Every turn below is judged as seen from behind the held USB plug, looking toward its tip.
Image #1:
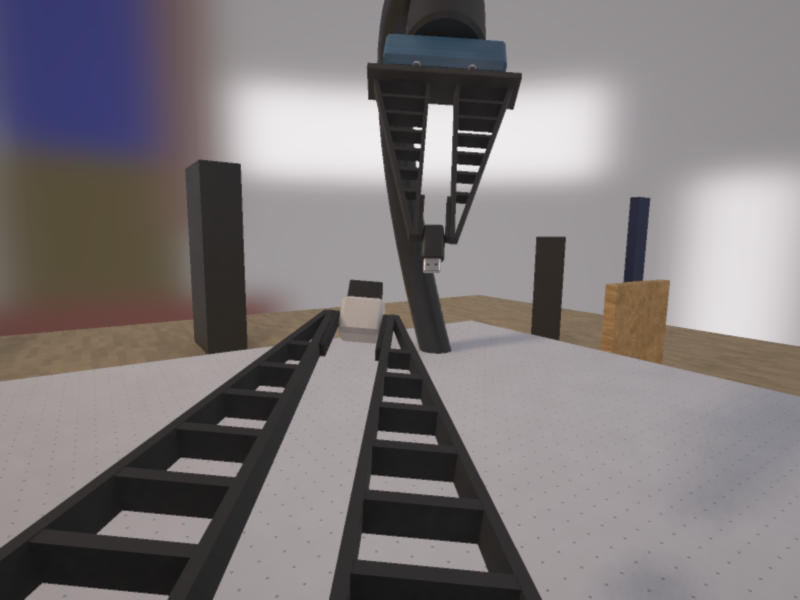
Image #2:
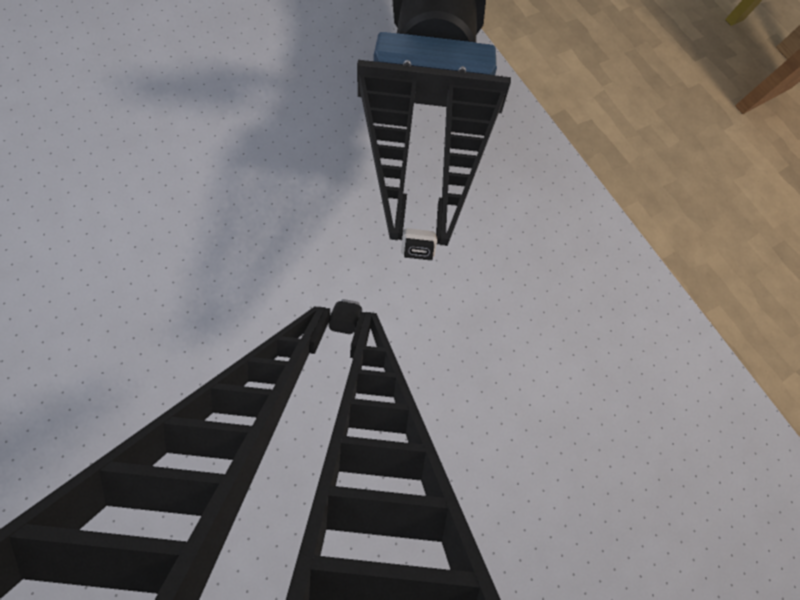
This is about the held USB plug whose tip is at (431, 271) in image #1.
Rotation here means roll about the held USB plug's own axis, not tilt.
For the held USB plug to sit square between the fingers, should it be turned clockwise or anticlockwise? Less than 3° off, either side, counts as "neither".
anticlockwise
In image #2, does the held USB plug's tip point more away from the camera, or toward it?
away
